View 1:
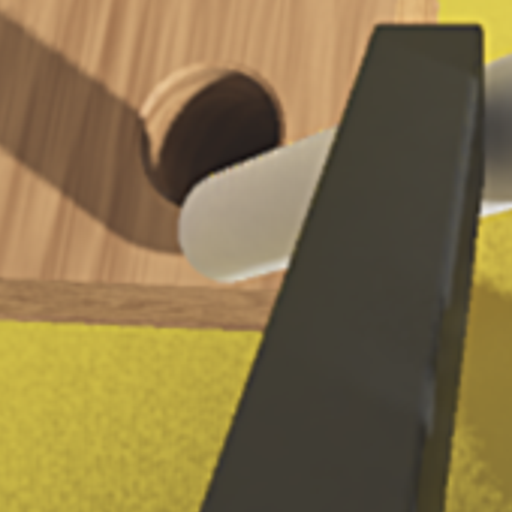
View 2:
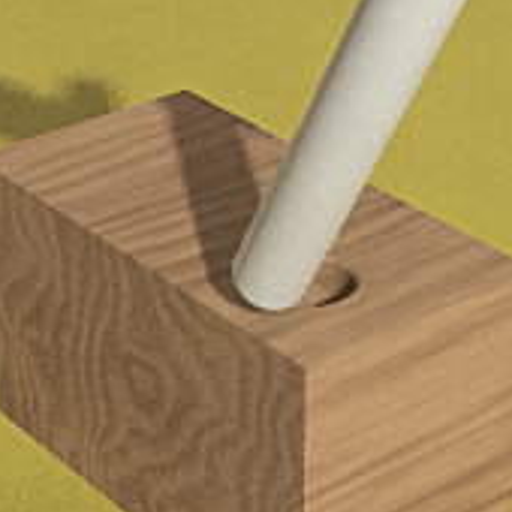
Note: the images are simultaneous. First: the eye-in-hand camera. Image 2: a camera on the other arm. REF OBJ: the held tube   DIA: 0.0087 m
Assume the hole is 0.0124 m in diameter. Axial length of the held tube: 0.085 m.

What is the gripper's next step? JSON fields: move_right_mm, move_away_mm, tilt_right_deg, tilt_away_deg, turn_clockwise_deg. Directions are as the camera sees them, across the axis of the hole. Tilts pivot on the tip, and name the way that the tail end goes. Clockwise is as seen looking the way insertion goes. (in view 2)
{"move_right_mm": 4.0, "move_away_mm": 7.8, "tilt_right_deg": -18, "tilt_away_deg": 23, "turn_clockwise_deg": 0}

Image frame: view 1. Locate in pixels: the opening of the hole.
(209, 136)

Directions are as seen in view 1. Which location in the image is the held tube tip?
(225, 227)

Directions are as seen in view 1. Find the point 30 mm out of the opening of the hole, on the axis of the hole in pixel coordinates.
(134, 59)

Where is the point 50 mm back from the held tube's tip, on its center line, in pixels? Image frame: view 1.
(478, 142)

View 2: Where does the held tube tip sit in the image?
(266, 281)

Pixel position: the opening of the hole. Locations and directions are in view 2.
(302, 278)

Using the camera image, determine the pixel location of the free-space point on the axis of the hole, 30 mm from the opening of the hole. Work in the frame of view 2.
(305, 34)

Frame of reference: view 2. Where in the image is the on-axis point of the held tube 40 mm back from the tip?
(395, 33)

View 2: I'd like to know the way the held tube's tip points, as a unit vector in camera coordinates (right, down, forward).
[-0.30, 0.56, 0.77]

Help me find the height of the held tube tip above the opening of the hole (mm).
4.0 mm

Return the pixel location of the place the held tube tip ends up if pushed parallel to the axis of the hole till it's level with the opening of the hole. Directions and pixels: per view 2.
(266, 312)

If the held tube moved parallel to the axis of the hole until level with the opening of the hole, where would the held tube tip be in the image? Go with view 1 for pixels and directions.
(233, 234)

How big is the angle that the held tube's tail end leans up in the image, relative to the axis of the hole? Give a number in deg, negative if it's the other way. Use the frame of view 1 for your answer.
-1.1
